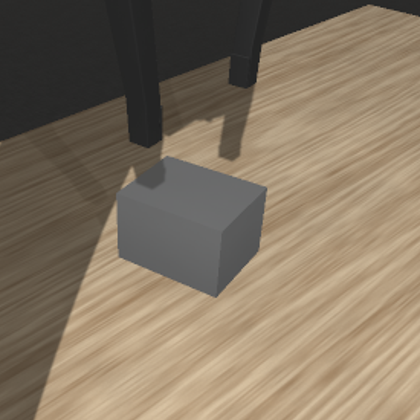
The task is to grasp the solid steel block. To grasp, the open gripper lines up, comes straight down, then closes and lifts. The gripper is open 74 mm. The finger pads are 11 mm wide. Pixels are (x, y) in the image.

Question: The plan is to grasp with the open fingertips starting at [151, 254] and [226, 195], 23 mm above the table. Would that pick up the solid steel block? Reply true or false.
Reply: true
